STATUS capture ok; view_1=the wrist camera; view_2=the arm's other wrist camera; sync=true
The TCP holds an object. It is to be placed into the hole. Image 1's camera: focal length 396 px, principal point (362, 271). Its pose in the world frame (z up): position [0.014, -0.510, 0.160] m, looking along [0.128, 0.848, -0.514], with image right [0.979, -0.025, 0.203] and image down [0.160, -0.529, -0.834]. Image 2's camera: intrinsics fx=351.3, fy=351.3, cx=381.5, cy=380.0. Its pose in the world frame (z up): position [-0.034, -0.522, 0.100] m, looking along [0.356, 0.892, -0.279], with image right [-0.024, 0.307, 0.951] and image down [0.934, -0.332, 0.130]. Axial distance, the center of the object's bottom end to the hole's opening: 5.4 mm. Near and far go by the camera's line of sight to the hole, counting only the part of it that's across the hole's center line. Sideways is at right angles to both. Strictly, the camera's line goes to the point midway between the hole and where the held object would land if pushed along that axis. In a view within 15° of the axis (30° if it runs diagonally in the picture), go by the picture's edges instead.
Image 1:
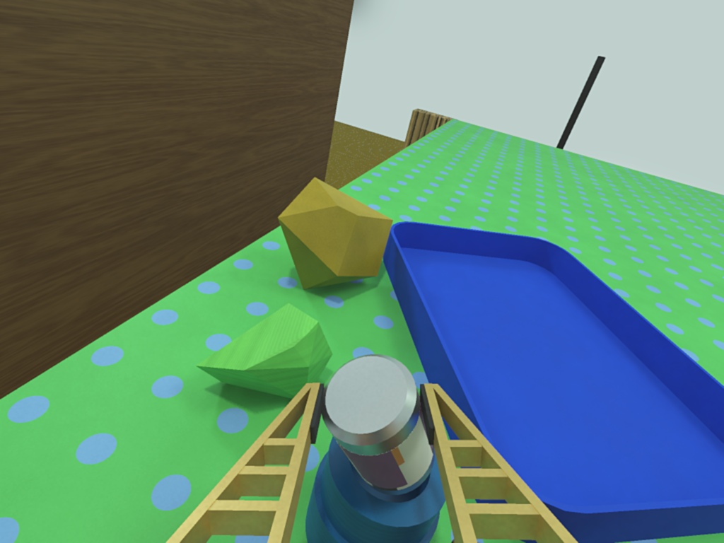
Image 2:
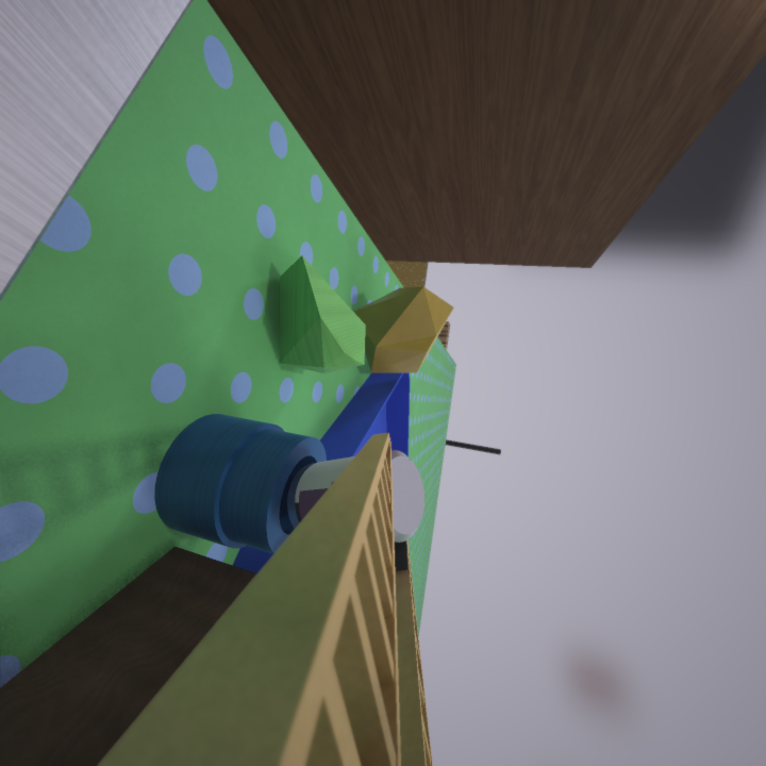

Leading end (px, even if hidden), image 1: (396, 453)
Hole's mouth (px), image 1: (390, 460)
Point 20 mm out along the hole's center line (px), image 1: (405, 421)
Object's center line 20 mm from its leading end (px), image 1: (382, 425)
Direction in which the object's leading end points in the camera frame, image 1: [0.26, 0.70, 0.66]
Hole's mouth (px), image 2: (301, 494)
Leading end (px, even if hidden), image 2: (313, 500)
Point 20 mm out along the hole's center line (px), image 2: (352, 506)
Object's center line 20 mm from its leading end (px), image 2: (355, 497)
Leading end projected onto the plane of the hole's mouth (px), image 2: (299, 497)
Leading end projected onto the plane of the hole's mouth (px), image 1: (391, 463)
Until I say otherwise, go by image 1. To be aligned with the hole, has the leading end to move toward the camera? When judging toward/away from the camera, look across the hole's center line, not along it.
No
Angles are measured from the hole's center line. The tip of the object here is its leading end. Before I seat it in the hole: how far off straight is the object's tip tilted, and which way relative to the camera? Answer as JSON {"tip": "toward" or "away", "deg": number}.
{"tip": "away", "deg": 22}
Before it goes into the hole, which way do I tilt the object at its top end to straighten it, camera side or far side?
Far side
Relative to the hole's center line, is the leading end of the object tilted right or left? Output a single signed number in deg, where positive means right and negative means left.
19
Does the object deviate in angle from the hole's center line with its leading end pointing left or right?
Right
